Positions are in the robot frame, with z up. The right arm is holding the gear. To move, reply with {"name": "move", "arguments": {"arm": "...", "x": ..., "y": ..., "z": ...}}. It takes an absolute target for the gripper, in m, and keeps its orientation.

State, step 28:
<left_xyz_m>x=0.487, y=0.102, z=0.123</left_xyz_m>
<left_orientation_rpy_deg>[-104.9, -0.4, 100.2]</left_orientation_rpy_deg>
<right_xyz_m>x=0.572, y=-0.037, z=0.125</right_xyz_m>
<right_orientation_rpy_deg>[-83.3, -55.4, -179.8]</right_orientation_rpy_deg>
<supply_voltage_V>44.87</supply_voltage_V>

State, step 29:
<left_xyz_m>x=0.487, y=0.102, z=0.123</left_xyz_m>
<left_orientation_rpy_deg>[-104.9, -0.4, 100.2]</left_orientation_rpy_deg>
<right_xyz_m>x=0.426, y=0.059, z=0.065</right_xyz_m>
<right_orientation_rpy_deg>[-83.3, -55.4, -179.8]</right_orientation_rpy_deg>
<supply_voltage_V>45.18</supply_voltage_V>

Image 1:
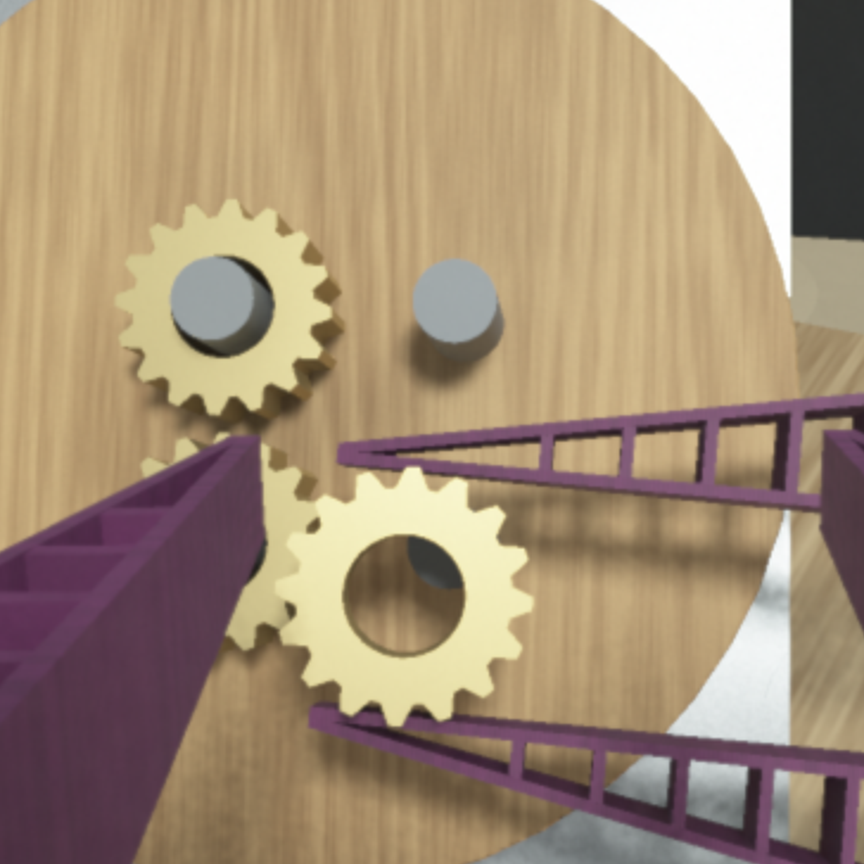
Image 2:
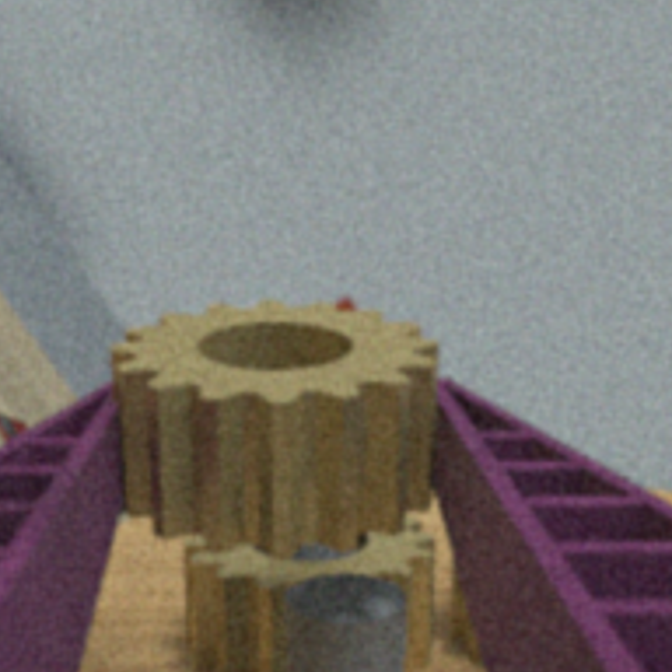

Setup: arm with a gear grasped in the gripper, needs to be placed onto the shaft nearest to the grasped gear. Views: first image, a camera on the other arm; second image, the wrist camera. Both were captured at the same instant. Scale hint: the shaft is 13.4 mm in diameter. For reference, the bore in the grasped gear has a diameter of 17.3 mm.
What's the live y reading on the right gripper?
0.059 m
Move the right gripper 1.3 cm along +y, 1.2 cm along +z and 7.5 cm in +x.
{"name": "move", "arguments": {"arm": "right", "x": 0.501, "y": 0.072, "z": 0.077}}
